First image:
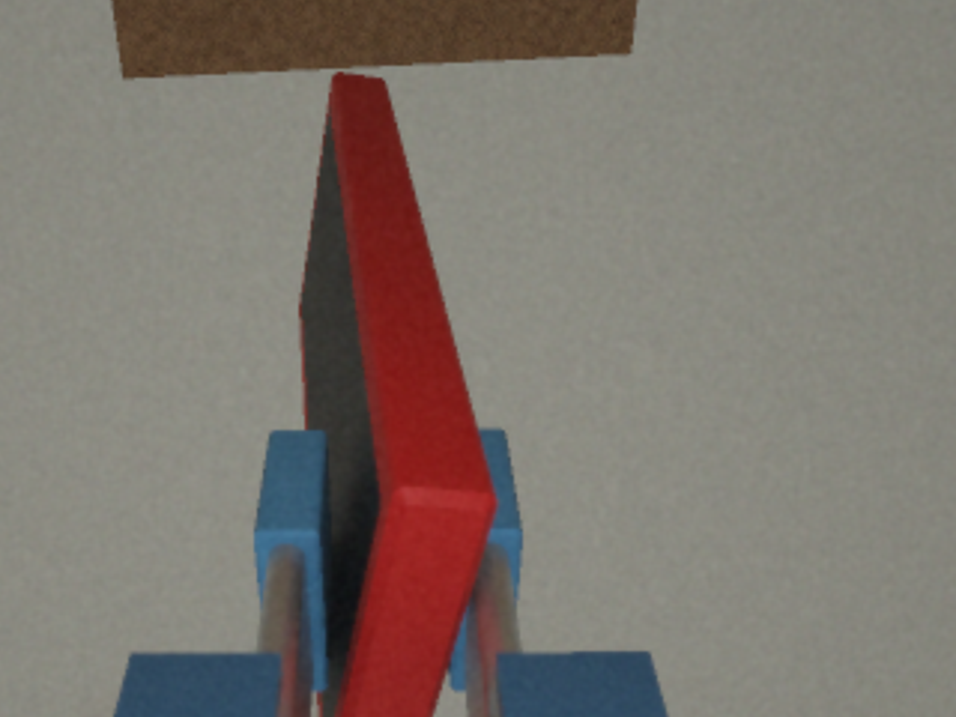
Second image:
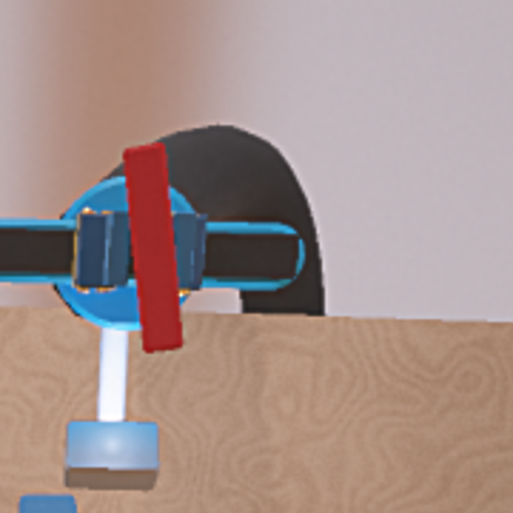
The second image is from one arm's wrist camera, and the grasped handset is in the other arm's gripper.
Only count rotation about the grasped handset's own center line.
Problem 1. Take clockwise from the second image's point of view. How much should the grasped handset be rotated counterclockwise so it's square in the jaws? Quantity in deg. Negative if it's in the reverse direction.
-10.4
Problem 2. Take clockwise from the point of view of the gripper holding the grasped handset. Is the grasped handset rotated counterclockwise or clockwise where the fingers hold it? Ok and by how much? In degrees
Clockwise, 10.4°
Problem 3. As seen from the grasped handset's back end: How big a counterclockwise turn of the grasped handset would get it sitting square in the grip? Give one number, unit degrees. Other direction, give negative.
+10.4
